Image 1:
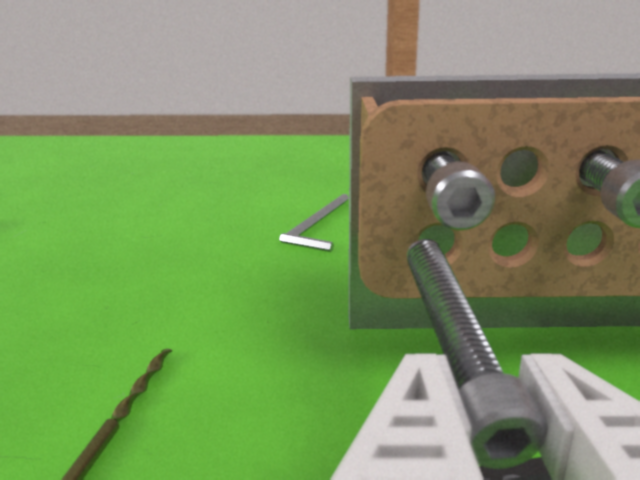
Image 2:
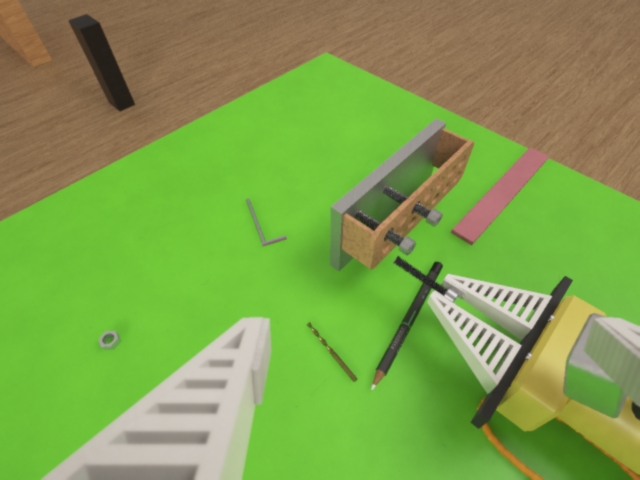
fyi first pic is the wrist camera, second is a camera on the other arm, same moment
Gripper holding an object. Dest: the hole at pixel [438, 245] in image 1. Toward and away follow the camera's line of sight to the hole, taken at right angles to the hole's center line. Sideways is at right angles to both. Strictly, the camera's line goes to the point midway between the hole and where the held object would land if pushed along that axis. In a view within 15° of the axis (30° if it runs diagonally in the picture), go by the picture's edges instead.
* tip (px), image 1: (423, 253)
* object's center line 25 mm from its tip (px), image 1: (455, 326)
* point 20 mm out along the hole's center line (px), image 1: (456, 283)
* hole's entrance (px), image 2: (385, 248)
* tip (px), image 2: (395, 259)
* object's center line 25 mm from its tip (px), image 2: (423, 278)
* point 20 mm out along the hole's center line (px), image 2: (407, 262)
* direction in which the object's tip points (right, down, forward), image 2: [-0.78, -0.56, 0.27]
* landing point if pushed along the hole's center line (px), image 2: (382, 250)
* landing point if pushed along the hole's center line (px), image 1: (414, 231)
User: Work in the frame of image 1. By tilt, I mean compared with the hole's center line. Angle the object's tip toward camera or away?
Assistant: away
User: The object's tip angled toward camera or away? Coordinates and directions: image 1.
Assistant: toward
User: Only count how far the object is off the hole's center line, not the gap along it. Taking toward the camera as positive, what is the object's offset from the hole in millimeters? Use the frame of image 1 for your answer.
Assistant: 5.9 mm
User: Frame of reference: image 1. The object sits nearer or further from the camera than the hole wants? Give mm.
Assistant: Nearer, 5.9 mm.
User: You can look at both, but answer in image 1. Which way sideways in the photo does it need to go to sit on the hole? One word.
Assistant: right
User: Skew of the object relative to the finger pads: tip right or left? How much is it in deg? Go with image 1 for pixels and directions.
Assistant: 4° left
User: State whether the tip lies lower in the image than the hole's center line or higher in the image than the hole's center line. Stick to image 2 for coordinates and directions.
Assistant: lower
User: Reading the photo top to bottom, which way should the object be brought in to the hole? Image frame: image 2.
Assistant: Toward the top
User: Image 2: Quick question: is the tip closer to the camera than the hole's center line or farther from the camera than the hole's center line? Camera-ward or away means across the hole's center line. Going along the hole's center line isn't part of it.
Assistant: closer
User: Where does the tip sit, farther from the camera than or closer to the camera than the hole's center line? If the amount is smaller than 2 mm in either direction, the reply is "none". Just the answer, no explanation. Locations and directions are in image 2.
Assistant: closer
